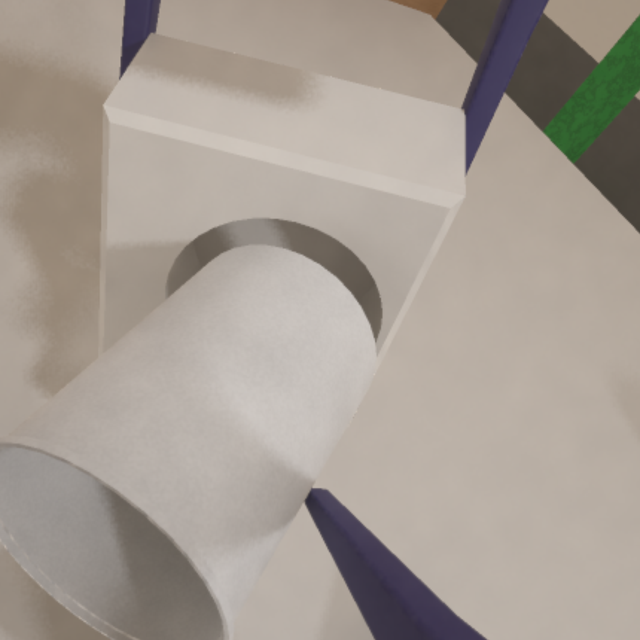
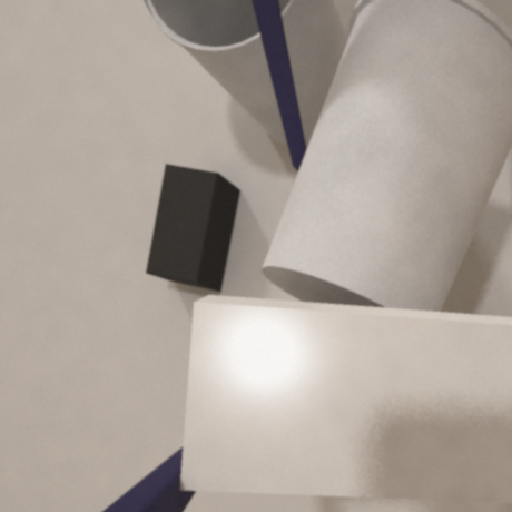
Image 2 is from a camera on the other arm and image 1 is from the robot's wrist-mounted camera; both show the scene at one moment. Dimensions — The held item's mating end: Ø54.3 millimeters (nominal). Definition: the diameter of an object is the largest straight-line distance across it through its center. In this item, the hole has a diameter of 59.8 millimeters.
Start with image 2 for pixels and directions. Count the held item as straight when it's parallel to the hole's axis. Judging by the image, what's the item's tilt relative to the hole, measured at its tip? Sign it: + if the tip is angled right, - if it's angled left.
-18°

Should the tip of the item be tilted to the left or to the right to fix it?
The tip should be tilted to the right.
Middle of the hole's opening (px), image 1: (270, 314)
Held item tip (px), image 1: (278, 339)
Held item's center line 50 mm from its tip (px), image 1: (177, 460)
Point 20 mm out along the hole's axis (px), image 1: (257, 365)
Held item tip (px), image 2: (346, 308)
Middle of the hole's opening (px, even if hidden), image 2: (356, 337)
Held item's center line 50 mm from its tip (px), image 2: (405, 162)
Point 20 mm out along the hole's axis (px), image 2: (360, 273)
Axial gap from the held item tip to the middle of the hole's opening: 8.7 mm
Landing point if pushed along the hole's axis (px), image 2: (344, 336)
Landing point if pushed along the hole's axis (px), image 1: (283, 318)

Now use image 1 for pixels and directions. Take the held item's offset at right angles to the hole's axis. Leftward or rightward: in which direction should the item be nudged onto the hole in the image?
Leftward

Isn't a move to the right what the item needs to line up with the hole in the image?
No

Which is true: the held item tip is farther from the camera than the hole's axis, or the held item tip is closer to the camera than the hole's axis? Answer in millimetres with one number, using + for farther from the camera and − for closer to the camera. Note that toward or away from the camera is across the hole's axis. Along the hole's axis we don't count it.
0.2
